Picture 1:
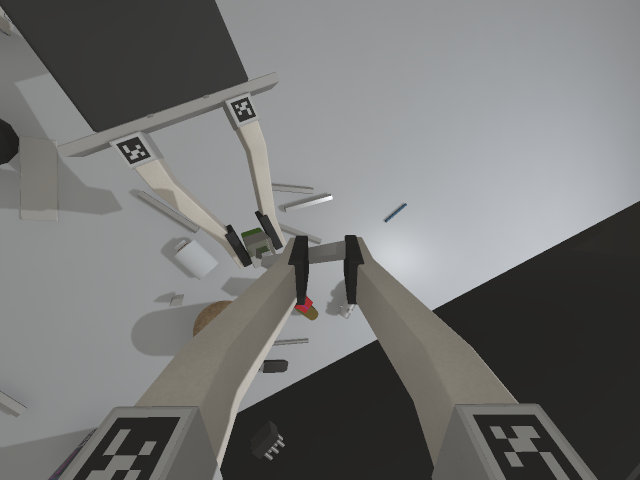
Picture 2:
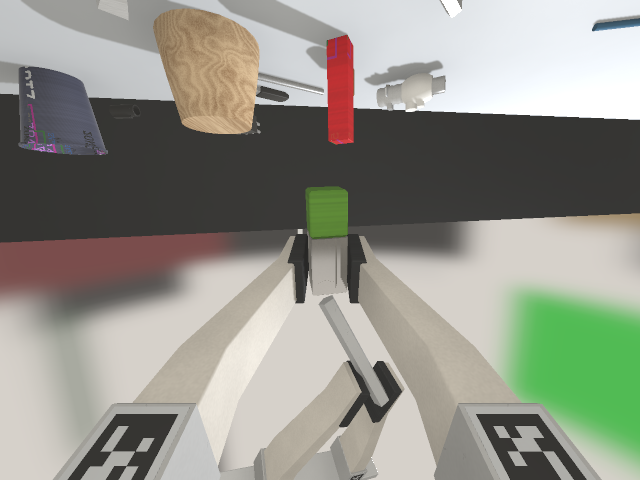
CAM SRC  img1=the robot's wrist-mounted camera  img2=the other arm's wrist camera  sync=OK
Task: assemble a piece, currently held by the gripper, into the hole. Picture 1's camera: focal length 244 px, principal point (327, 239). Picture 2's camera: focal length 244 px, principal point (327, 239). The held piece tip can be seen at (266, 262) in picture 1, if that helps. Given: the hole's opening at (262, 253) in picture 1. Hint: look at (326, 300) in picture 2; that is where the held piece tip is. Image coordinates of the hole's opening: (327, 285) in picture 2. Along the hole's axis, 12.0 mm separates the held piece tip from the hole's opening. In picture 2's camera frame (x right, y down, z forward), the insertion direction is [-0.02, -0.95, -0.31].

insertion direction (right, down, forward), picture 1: [-0.40, -0.20, 0.90]
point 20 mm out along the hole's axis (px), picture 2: (328, 315)
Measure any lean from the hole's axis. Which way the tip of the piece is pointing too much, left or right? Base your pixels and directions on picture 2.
It points too much to the left.
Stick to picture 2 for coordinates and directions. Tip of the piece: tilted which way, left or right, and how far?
26.7° to the left
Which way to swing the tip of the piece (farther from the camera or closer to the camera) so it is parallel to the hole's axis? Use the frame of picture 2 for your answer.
closer
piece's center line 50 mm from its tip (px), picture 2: (362, 365)
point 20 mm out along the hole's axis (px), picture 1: (267, 260)
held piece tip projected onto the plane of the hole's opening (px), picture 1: (263, 257)
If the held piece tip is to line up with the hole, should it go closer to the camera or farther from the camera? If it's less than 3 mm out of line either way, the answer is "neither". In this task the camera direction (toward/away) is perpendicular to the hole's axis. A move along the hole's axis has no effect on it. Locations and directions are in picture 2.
closer
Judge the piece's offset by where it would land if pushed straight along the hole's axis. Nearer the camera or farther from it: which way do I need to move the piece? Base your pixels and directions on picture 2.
Nearer the camera.
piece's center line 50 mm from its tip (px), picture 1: (308, 255)
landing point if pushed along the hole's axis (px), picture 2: (325, 282)
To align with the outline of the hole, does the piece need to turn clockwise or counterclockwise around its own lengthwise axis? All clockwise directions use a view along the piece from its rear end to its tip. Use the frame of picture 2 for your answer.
counterclockwise
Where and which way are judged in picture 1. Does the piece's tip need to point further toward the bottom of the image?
No
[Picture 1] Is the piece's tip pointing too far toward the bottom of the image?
Yes
